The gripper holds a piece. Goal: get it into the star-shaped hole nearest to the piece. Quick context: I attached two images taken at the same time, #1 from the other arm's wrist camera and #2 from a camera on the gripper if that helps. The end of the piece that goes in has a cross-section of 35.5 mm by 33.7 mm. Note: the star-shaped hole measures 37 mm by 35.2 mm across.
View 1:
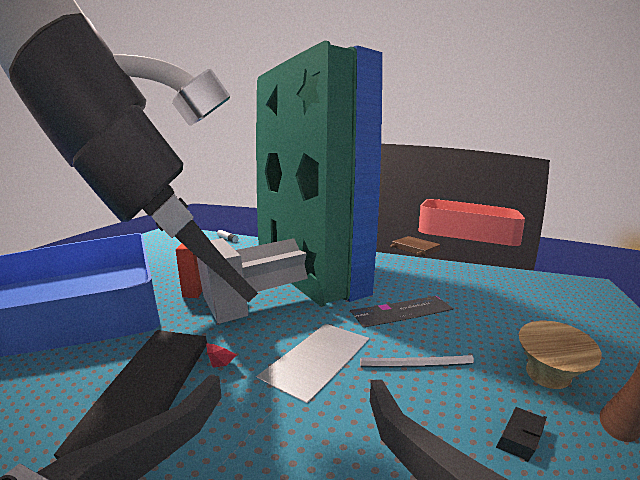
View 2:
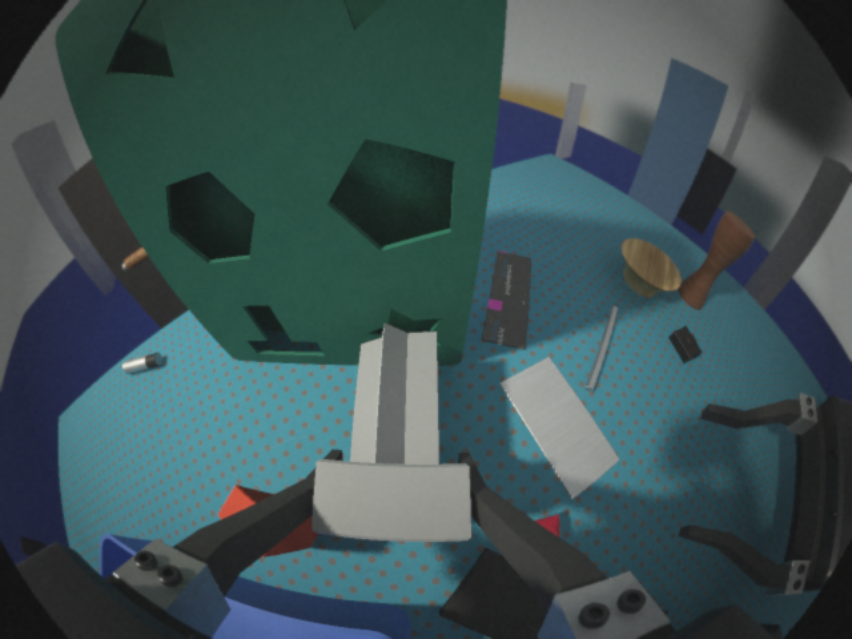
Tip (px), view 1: (298, 260)
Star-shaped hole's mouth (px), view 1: (307, 261)
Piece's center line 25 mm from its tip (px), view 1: (270, 266)
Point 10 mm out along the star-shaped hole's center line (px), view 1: (296, 263)
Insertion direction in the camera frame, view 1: [0.85, -0.13, 0.51]
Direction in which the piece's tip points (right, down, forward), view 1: [0.85, -0.18, 0.50]
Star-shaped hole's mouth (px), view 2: (407, 333)
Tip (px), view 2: (401, 344)
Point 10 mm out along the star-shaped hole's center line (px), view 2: (407, 351)
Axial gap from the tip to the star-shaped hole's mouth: 7.0 mm
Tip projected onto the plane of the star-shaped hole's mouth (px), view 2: (402, 331)
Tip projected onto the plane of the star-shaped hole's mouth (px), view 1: (305, 258)
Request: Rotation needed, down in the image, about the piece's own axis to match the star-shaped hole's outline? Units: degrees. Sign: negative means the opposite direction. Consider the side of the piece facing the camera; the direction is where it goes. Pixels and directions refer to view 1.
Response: -1
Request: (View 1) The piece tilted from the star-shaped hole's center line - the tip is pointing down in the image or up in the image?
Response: Up
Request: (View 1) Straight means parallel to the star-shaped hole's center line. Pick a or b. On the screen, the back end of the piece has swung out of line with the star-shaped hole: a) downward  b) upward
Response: a
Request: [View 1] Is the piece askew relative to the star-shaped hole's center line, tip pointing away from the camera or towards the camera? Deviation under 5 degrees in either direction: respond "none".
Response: none
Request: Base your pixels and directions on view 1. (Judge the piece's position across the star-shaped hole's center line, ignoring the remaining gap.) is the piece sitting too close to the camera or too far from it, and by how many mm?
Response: too far from the camera, 1.7 mm
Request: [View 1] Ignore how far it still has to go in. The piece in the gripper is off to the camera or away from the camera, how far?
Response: Away from the camera, 1.7 mm.
